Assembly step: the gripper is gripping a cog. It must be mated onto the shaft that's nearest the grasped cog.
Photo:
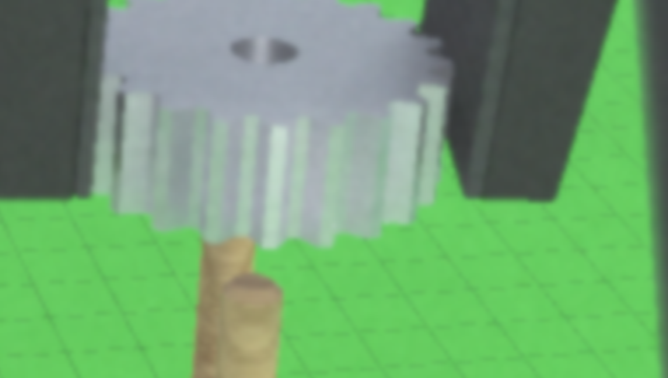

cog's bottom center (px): (254, 167)
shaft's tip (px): (253, 281)
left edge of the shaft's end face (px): (232, 280)
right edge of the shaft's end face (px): (274, 283)
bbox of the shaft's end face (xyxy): [232, 272, 274, 291]
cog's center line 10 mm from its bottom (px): (263, 61)
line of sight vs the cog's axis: 65.8 deg
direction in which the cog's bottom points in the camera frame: [-0.06, 0.88, 0.46]
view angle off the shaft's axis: 63.6 deg
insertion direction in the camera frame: [-0.06, 0.88, 0.46]
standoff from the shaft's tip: 10.9 mm
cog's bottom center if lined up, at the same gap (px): (262, 170)
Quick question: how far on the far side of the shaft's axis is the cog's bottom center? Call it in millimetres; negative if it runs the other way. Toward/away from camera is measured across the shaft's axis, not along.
0.6
